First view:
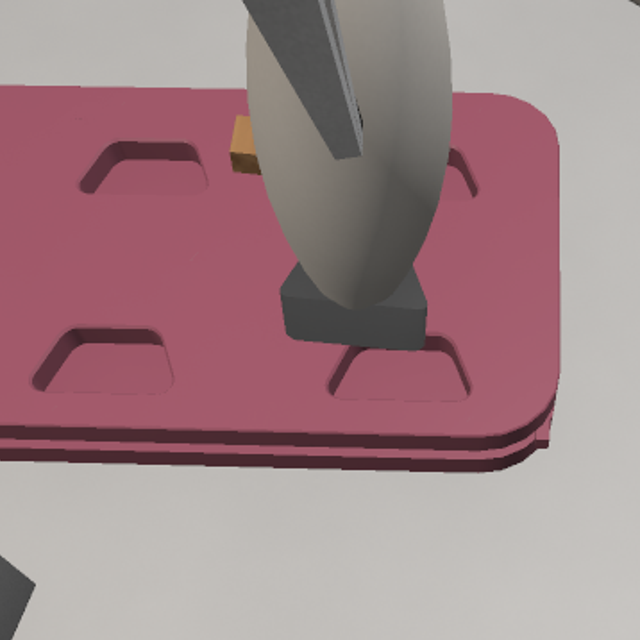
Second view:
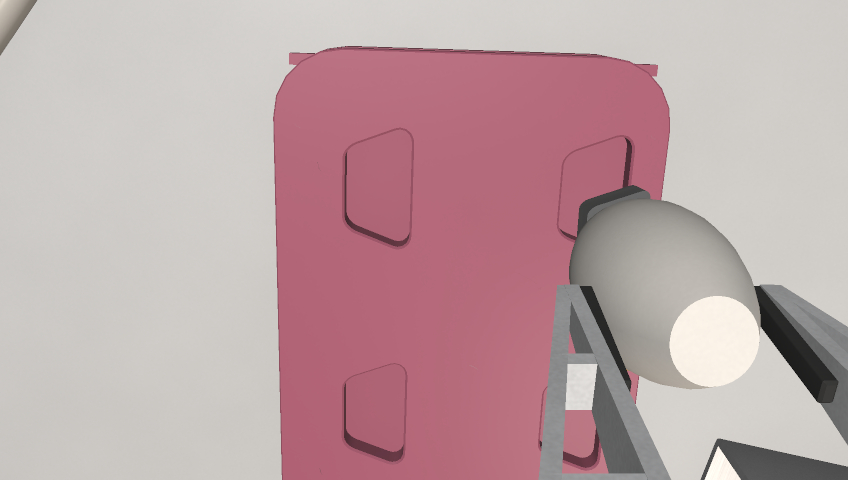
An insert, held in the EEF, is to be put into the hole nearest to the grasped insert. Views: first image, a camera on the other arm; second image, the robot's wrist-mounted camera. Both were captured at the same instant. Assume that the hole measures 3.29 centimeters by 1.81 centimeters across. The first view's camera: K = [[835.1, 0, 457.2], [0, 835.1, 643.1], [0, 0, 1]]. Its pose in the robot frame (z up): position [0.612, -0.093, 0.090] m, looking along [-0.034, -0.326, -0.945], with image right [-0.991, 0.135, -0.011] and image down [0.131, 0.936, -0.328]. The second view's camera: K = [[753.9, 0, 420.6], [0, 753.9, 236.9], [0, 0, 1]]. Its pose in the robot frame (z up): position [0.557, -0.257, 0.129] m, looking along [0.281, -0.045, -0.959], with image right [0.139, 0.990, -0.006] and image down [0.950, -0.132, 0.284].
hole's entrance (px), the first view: (400,365)
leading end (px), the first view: (357,319)
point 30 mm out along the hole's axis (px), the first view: (388,268)
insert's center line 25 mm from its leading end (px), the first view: (355,224)
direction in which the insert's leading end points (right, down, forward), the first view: [-0.09, 0.35, 0.93]
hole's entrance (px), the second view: (594,196)
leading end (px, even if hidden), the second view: (604,240)
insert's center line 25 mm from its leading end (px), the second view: (626,261)
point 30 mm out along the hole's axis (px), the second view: (621,225)
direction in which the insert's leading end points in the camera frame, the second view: [0.03, -0.19, 0.98]
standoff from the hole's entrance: 15.0 mm
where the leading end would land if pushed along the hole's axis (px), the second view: (591,224)
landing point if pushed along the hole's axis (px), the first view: (365,364)
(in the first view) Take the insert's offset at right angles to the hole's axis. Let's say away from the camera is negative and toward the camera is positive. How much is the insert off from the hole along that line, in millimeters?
-1.4 mm
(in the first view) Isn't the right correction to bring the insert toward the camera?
Yes
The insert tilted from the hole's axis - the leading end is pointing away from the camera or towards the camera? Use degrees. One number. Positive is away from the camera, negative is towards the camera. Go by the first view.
-1
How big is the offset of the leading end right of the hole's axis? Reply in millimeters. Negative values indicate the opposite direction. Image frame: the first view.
-7.9
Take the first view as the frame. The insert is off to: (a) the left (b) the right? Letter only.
a
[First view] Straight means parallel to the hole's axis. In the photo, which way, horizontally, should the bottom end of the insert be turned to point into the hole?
Right
